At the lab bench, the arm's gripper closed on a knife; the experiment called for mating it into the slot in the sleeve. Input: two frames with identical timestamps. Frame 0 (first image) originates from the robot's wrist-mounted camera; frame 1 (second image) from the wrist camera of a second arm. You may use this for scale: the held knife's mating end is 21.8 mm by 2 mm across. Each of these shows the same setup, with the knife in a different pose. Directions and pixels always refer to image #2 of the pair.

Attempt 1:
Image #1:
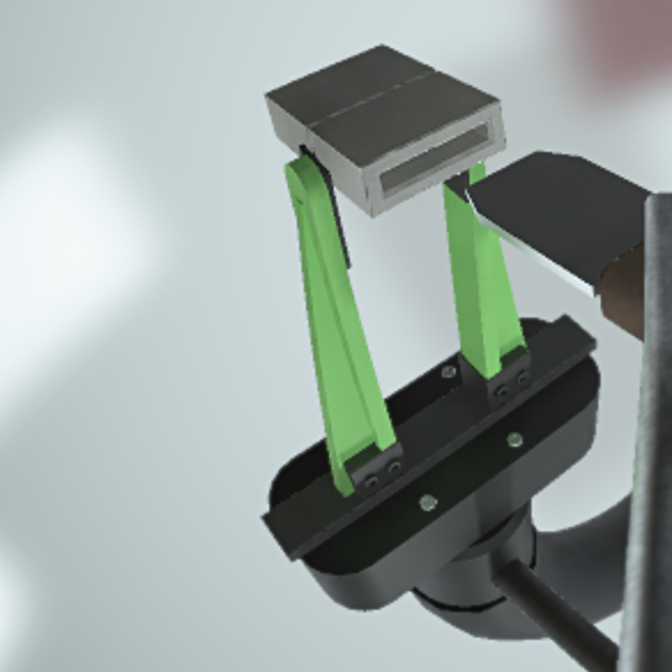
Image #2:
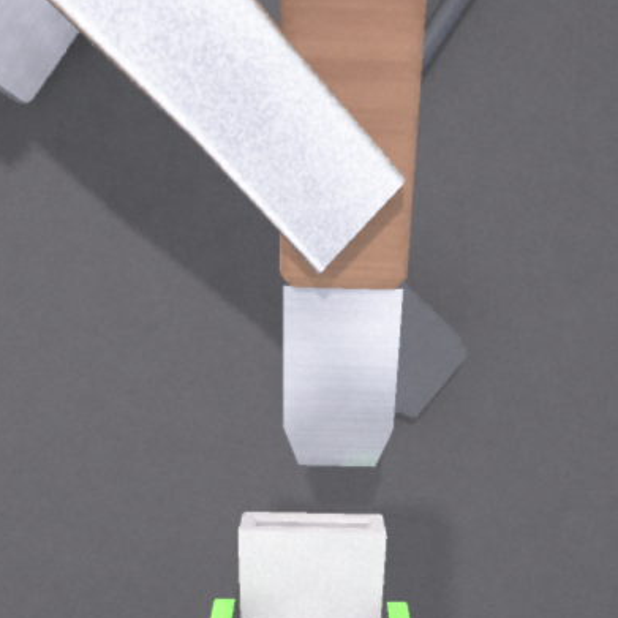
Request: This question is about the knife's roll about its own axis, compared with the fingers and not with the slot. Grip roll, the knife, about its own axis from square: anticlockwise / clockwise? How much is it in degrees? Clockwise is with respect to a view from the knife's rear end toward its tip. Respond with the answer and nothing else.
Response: anticlockwise, 3°
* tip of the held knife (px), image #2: (336, 465)
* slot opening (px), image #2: (312, 522)
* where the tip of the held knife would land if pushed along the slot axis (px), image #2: (334, 522)

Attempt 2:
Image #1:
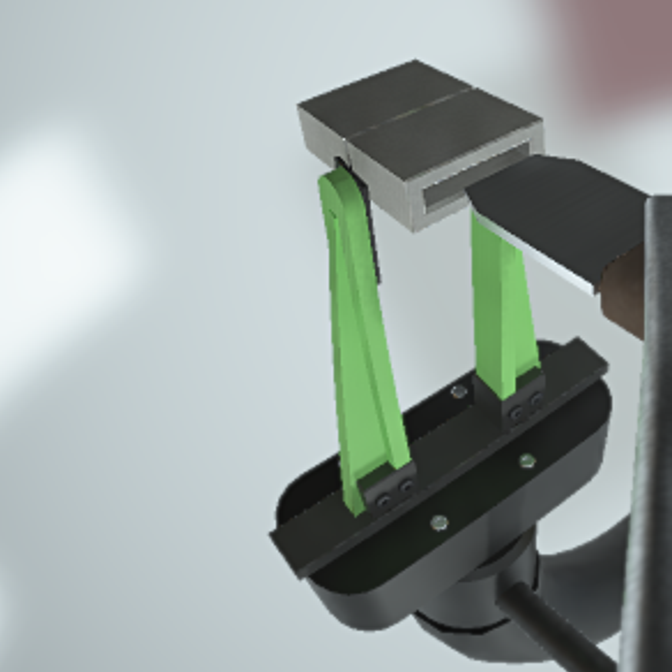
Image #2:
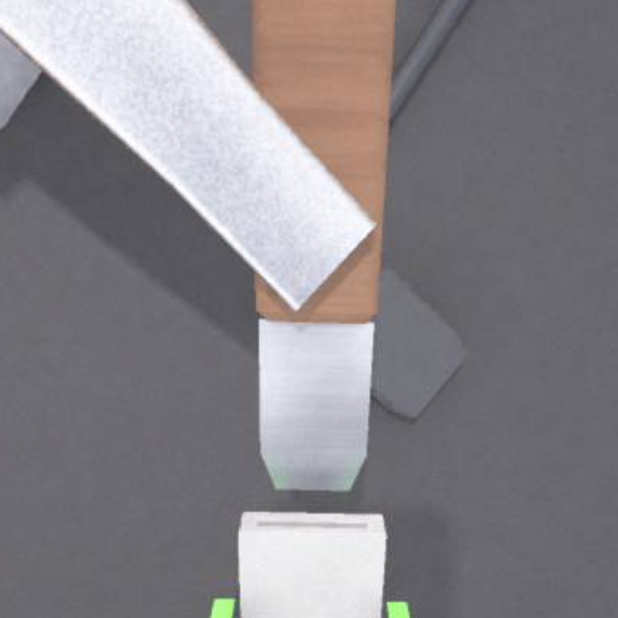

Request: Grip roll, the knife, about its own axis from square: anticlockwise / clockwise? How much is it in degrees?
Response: 0°
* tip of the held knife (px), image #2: (312, 489)
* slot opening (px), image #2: (312, 522)
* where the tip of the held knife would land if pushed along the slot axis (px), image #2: (312, 516)

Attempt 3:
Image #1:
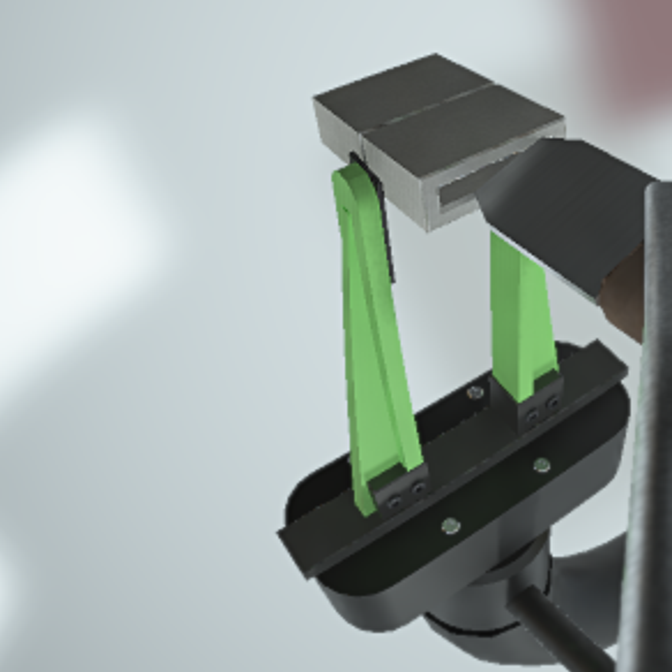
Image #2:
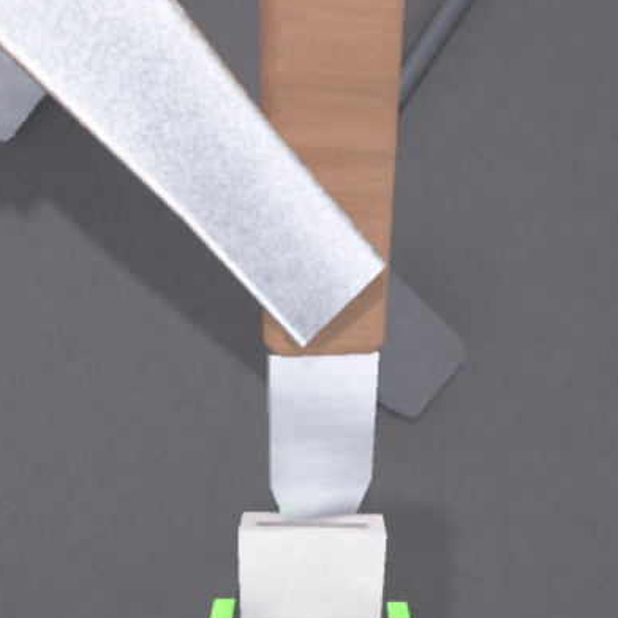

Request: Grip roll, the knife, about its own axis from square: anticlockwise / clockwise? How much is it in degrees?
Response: anticlockwise, 18°
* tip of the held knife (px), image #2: (320, 517)
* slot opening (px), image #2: (312, 522)
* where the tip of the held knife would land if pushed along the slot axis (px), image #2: (320, 520)

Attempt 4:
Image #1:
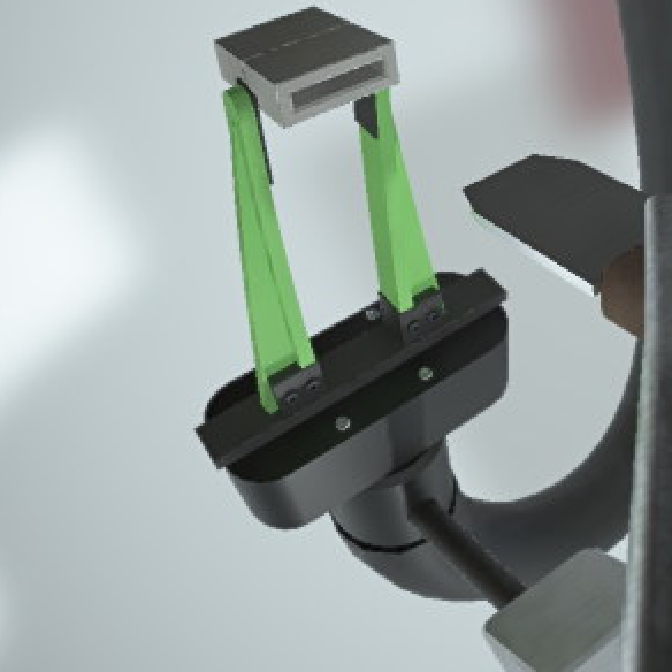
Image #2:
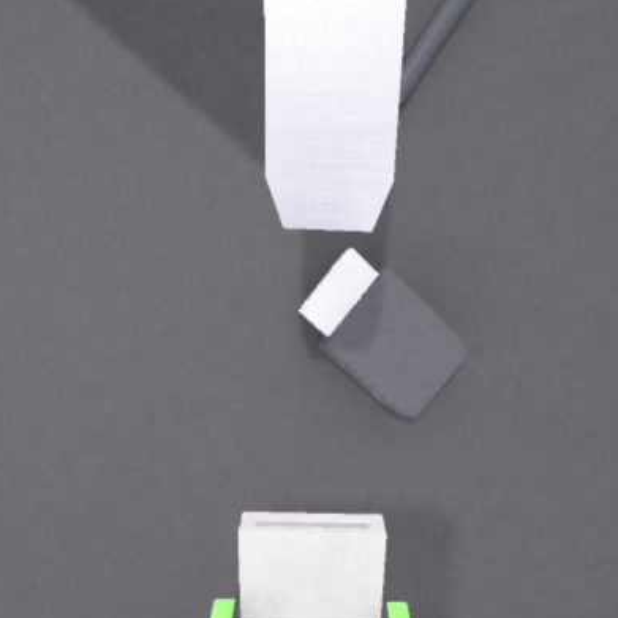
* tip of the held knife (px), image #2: (327, 229)
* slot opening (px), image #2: (312, 522)
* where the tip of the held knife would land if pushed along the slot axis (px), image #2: (320, 524)

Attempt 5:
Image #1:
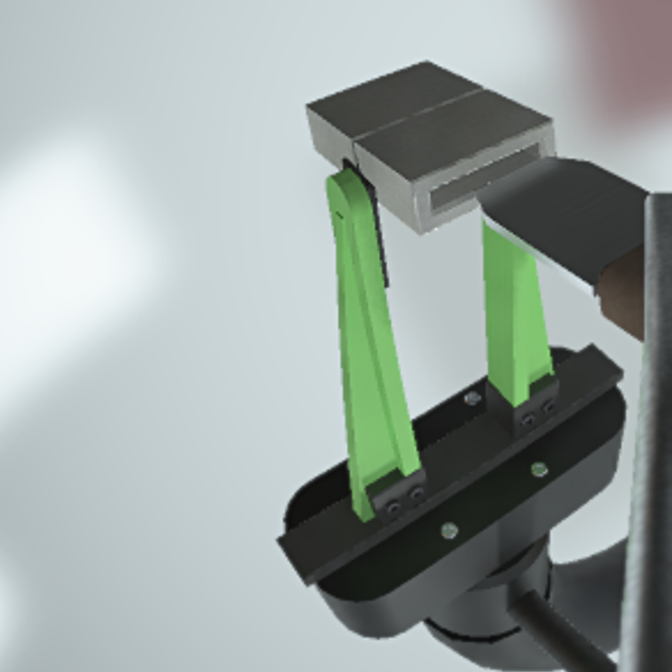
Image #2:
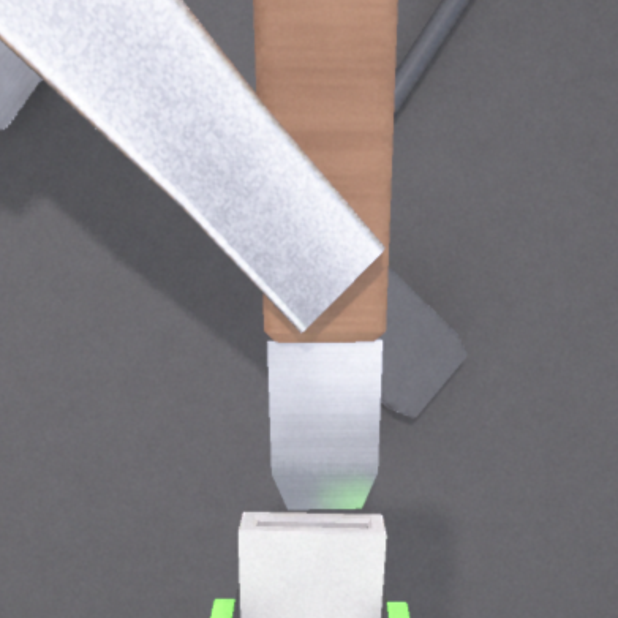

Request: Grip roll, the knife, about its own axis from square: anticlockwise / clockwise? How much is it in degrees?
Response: anticlockwise, 3°
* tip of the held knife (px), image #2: (324, 508)
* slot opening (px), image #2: (312, 522)
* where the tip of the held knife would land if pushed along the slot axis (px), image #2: (324, 521)

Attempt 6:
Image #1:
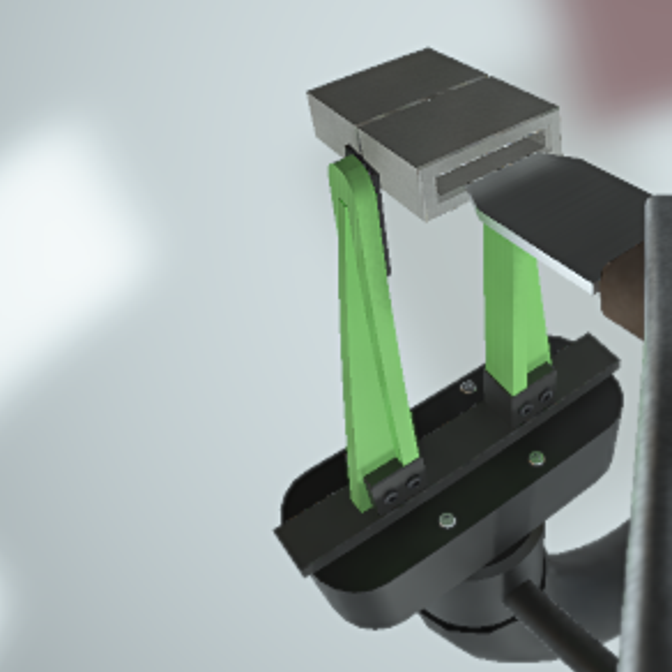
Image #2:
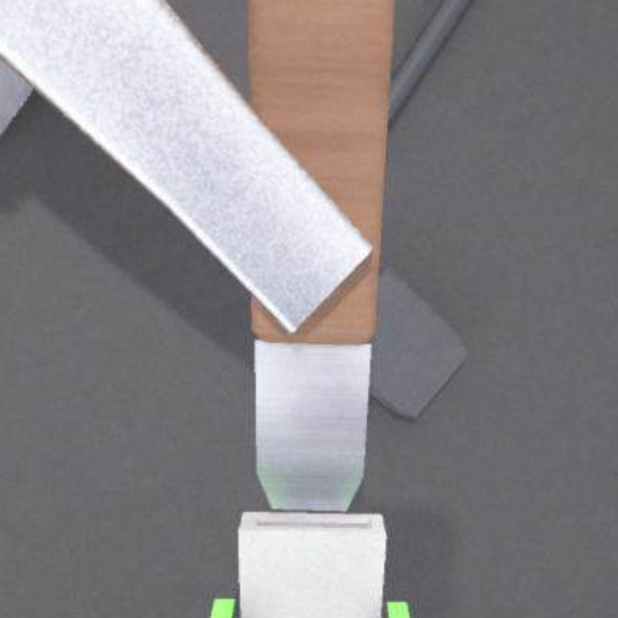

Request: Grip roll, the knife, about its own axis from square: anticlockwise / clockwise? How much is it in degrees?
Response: 0°
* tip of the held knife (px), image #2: (309, 509)
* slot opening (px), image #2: (312, 522)
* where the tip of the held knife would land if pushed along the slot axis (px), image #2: (309, 522)
